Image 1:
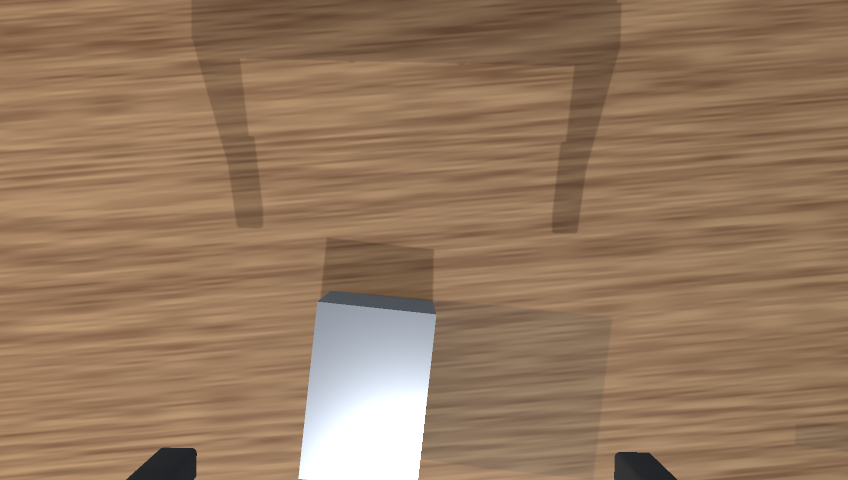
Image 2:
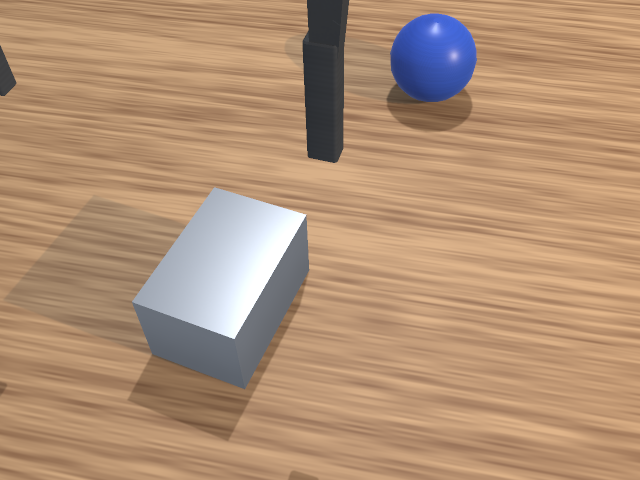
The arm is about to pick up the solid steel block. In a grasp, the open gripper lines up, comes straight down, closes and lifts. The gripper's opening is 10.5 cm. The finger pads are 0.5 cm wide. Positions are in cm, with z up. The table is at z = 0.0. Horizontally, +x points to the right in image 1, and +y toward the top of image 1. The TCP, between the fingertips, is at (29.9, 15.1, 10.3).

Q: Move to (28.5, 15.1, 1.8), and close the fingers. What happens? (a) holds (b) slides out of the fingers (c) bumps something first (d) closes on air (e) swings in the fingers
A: a

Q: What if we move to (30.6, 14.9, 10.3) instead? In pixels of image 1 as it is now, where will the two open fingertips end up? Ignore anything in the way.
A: (226, 470) and (641, 474)
